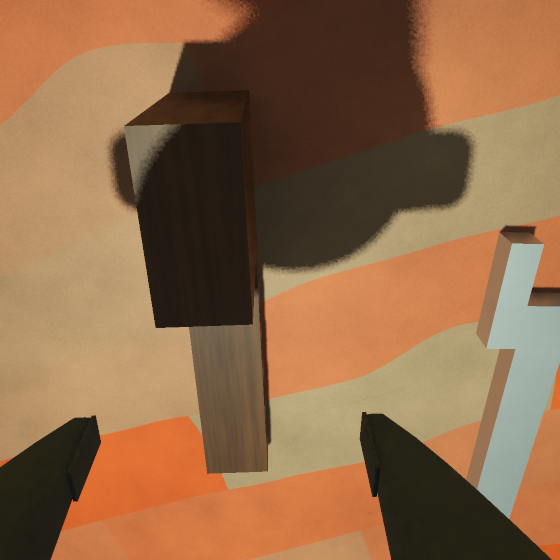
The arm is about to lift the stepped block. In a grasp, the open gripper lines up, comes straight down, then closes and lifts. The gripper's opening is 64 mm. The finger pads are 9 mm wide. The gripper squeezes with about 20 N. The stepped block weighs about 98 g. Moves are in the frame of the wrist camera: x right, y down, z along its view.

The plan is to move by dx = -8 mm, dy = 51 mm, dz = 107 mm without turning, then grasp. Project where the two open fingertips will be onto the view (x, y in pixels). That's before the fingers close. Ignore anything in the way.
[164, 474] and [307, 472]

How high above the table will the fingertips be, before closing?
26 mm

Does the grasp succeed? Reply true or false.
false

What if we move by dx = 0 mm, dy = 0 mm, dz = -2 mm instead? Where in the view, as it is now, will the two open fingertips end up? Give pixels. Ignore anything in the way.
[95, 430] and [361, 427]

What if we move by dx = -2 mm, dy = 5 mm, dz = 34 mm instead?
[129, 413] and [336, 410]

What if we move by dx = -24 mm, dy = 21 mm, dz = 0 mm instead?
[1, 516] and [263, 511]

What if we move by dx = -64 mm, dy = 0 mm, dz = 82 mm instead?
[8, 370] and [169, 368]

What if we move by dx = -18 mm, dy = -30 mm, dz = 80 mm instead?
[124, 296] and [285, 295]

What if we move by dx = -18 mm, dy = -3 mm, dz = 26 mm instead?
[68, 392] and [287, 389]

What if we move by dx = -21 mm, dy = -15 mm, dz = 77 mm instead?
[114, 334] and [278, 333]

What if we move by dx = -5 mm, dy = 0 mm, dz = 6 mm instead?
[87, 421] and [337, 418]
